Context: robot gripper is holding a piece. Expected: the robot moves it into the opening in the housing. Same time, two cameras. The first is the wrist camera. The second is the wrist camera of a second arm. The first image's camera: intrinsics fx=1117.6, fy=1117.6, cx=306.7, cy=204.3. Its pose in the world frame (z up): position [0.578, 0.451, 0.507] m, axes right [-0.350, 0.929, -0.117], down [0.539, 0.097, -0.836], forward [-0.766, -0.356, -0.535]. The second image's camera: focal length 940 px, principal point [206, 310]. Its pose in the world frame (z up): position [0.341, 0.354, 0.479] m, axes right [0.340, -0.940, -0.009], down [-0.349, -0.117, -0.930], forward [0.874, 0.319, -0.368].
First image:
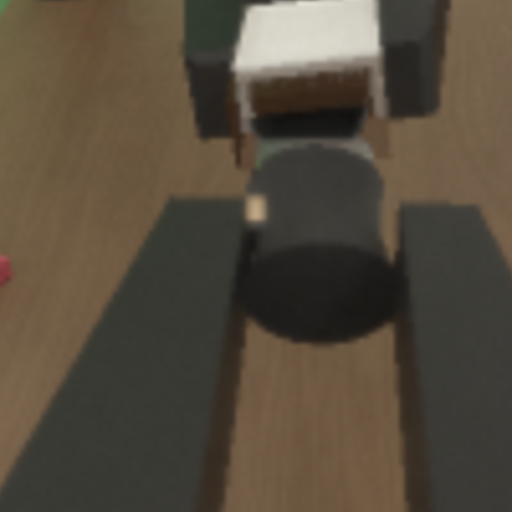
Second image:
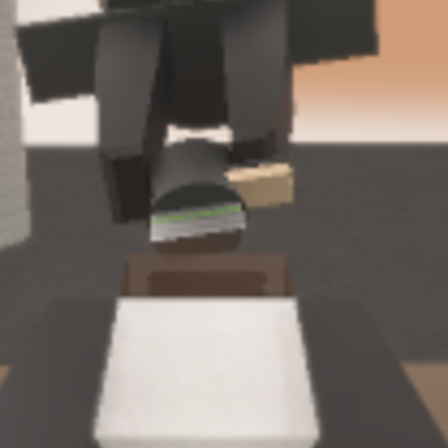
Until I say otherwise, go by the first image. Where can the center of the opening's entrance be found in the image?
[309, 129]
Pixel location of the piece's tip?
[313, 153]
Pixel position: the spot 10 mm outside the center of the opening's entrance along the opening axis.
[307, 159]
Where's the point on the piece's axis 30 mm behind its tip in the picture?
[320, 272]
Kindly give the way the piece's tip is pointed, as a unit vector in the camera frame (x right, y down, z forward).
[-0.02, -0.45, 0.89]
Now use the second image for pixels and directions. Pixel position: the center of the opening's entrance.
[206, 289]
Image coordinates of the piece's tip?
[200, 245]
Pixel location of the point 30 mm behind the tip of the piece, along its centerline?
[193, 177]
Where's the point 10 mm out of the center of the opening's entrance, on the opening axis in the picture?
[206, 260]
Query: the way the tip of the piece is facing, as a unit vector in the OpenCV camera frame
[0.05, 0.46, -0.89]
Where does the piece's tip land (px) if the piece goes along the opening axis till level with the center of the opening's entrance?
[199, 279]
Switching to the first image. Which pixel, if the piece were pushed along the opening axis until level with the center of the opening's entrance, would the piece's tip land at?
[314, 117]
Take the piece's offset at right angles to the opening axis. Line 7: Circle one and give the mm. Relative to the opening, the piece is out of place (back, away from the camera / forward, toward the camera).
Forward, toward the camera, 1.7 mm
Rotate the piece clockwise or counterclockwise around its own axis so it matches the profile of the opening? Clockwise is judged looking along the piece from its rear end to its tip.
Counterclockwise
